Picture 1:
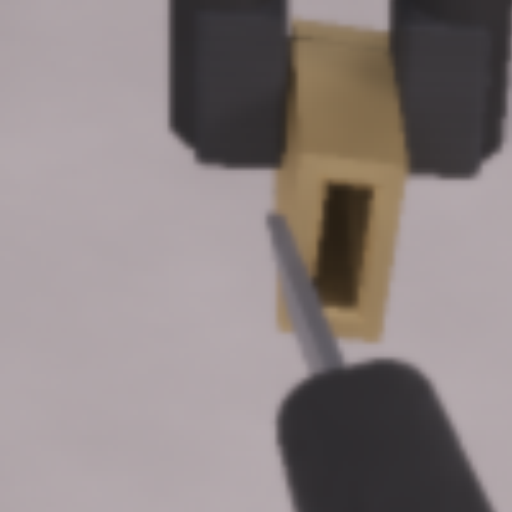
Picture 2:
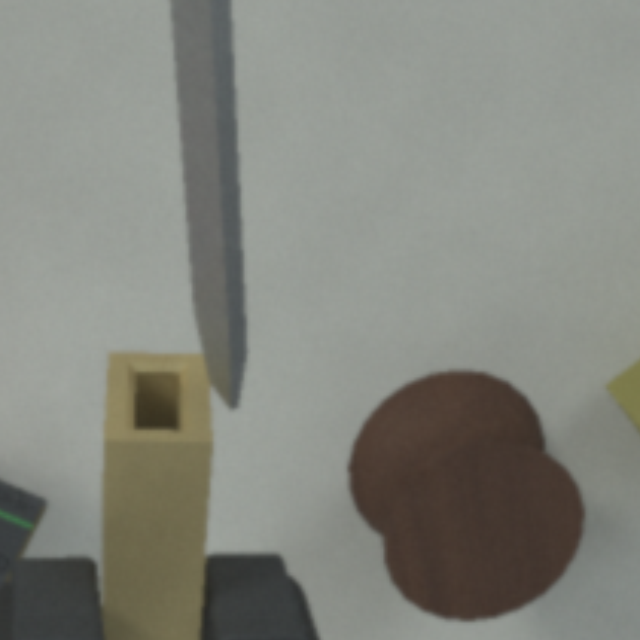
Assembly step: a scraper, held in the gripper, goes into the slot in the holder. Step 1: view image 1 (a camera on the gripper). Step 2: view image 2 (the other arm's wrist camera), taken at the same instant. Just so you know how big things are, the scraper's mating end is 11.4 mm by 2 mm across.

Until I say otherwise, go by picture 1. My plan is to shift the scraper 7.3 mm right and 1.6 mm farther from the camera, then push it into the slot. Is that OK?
No. Swing the scraper's tail end 8° left and 3° farther from the camera, pivoting on its tip. Roll it 19° clockwise, as seen from its tail end. Then make that move, and guide it straight in.
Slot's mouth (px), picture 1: (341, 250)
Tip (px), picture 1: (275, 240)
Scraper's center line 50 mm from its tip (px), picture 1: (352, 433)
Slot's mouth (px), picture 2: (158, 394)
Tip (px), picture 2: (223, 395)
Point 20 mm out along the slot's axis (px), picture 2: (165, 220)
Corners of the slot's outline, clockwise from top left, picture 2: (135, 364), (180, 366), (182, 426), (134, 425)
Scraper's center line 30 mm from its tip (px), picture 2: (207, 128)
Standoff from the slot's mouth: 0.3 mm
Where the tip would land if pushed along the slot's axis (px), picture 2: (223, 397)
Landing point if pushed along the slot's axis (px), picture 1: (275, 239)
